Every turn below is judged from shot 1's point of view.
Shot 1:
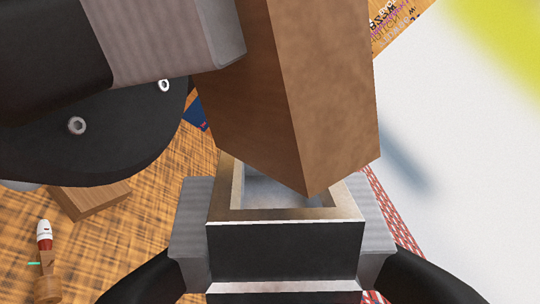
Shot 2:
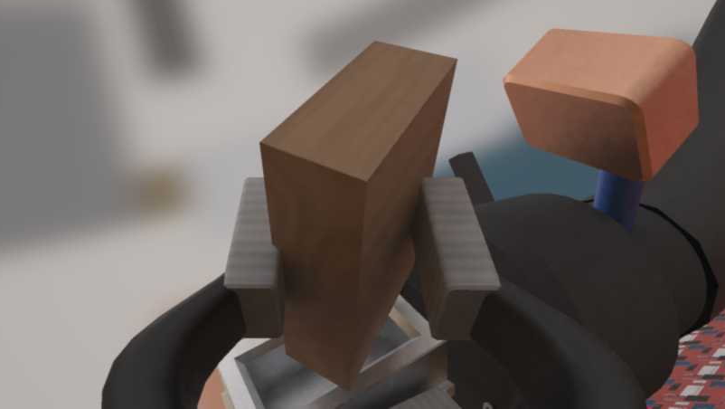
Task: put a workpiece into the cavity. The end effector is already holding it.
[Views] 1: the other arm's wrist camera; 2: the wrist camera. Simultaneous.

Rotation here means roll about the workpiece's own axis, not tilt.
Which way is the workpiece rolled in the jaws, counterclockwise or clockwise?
clockwise

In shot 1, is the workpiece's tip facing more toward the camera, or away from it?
away

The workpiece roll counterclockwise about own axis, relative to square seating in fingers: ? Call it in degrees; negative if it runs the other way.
-30

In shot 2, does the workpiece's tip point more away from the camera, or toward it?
away
